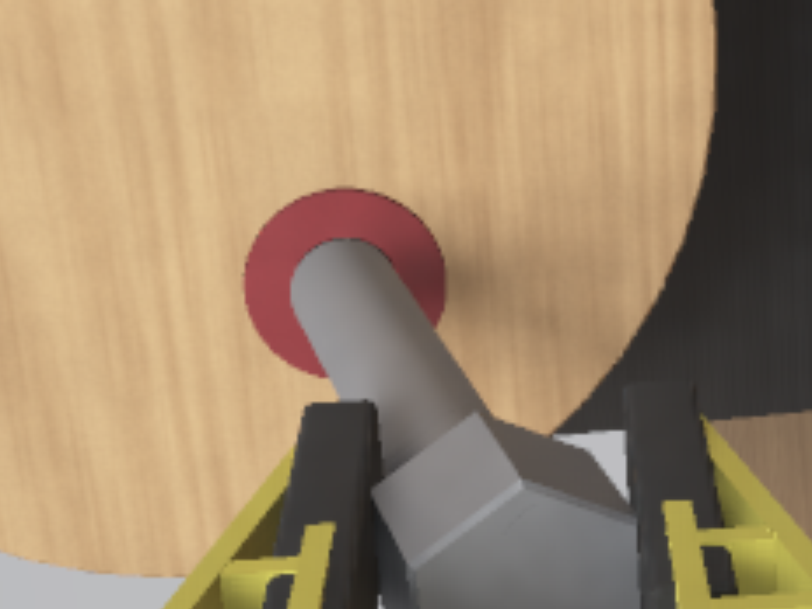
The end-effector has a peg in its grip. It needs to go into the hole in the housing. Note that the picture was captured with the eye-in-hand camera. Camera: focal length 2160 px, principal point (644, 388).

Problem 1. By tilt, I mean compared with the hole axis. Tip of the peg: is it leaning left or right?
Left.
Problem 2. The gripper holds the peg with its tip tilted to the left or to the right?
The tip is tilted to the left.
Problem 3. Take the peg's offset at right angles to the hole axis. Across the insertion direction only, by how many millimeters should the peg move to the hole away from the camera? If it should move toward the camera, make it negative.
+3 mm
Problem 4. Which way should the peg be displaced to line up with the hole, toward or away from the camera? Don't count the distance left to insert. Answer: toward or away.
away
